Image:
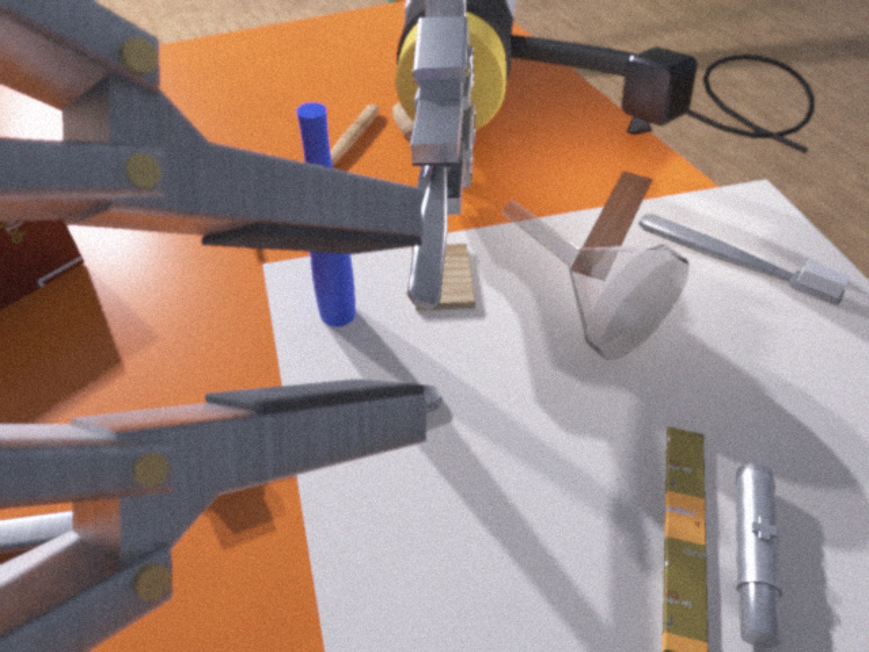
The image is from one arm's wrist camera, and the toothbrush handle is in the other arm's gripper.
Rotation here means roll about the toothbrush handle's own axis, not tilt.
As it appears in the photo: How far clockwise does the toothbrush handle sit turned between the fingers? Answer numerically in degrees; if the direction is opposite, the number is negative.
+22
